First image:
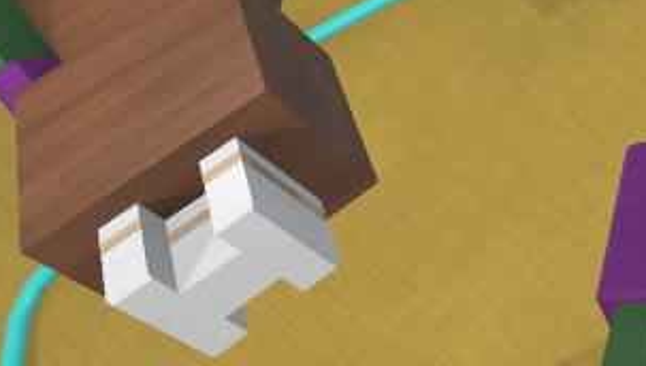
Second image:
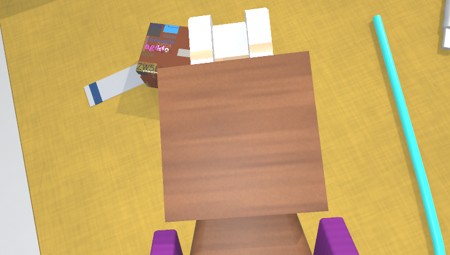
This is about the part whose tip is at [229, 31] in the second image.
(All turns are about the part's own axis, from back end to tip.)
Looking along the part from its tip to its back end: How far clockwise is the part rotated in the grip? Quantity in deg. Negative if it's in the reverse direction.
3
